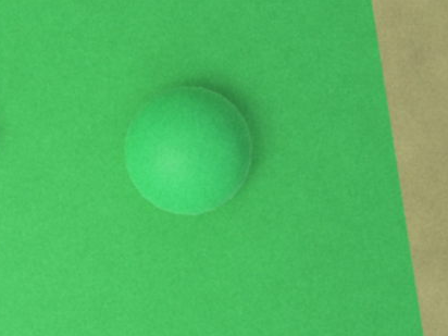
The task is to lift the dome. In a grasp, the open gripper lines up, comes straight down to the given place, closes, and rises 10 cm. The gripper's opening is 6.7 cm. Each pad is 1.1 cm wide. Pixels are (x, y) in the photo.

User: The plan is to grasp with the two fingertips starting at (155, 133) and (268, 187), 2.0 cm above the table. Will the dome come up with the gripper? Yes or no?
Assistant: No
